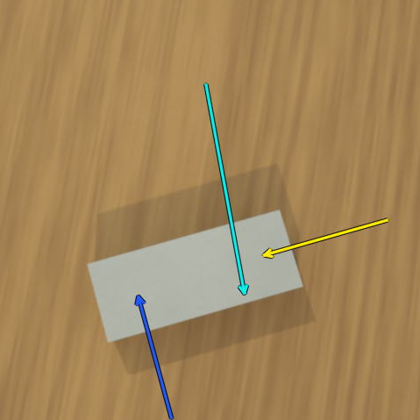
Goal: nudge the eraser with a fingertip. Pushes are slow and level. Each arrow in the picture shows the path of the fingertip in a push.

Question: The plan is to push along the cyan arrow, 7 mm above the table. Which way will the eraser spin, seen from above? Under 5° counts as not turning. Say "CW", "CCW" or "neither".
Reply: CW
